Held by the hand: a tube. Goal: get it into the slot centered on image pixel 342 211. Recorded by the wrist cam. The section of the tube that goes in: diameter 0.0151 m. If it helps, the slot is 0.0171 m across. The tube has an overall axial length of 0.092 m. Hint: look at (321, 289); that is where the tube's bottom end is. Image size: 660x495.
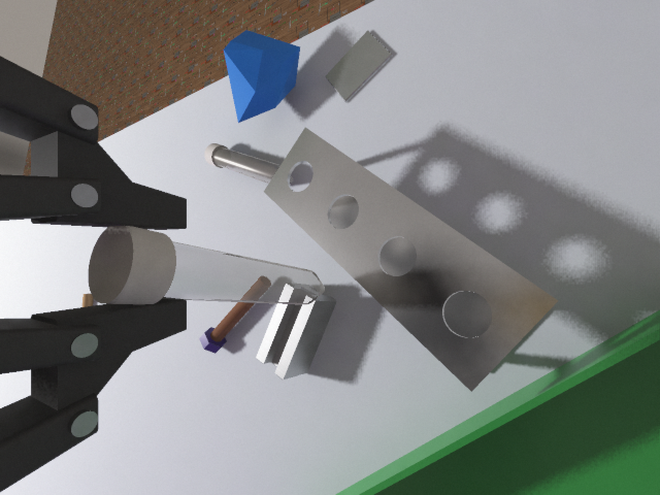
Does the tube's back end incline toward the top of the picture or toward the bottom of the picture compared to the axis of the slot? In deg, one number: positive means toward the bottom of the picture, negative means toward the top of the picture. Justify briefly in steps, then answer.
Tip at (321, 289)
50 mm back along its center line: (243, 279)
If it were straight, that would be at (240, 280)
The difference has a component of 2.8 px toward the top of the picture
At about 3.0 px/mm, that's 2.8 / 3.0 = 0.9 mm
Its back end leans asin(0.9 / 50) = 1° that way, so its tip points toward the bottom of the picture
Answer: -1

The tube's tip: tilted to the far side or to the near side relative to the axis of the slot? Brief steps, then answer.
If it were straight, the tube would be seen about 33° from end-on
It's seen about 31° from end-on
Its back end leans 33 - 31 = 2° to the near side, so its tip points to the far side
Answer: Far side
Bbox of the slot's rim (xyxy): [327, 194, 358, 229]
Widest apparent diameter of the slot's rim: 36 px
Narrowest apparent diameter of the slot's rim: 30 px
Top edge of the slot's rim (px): (347, 194)
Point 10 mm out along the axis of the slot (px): (331, 206)
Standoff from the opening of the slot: 3.4 mm
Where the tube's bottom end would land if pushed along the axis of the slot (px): (325, 289)
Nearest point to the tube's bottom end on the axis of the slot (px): (339, 209)
